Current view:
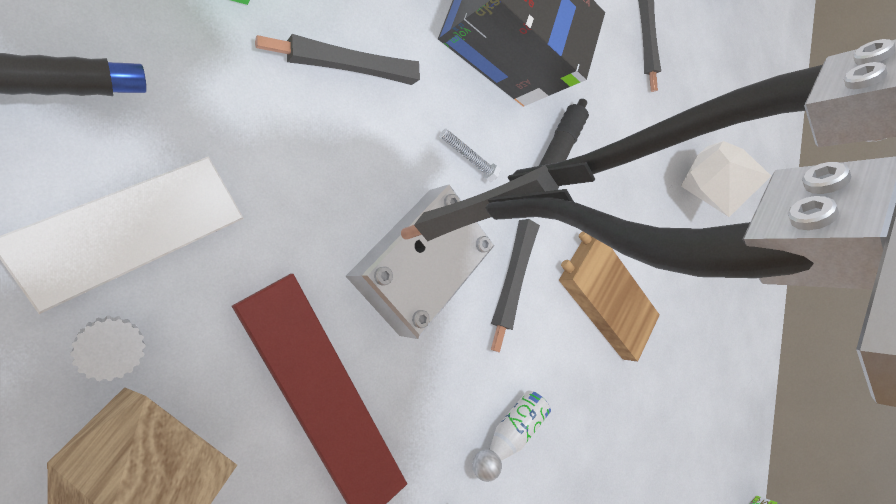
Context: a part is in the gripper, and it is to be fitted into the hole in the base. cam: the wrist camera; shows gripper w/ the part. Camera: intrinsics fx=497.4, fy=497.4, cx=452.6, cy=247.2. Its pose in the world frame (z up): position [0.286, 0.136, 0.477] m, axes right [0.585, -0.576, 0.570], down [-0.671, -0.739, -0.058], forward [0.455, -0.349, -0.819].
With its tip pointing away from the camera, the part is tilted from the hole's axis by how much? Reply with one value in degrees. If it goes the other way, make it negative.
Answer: -10
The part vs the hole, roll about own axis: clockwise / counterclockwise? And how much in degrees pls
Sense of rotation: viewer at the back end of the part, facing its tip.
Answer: 1° counterclockwise
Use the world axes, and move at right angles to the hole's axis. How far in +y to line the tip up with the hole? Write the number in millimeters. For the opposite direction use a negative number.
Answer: -9
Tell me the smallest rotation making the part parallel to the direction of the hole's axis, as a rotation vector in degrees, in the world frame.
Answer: [0, -13, 0]
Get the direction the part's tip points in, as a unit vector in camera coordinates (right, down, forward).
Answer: [-0.69, 0.20, 0.70]
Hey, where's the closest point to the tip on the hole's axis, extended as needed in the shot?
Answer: (427, 245)
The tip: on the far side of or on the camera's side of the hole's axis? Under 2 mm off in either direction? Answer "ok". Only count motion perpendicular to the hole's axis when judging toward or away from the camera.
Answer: Camera's side
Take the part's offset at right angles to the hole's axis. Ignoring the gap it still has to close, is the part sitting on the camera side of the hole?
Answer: Yes
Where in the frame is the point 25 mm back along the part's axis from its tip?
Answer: (451, 217)
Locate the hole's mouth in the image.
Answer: (420, 246)
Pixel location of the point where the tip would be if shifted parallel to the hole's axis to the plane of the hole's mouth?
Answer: (398, 235)
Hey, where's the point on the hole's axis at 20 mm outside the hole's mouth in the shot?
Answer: (449, 242)
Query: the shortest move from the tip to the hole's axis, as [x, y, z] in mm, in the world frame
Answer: [4.1, -9.3, 0.0]
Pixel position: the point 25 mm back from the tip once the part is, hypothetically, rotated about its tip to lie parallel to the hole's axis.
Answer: (443, 227)
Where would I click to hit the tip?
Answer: (405, 234)
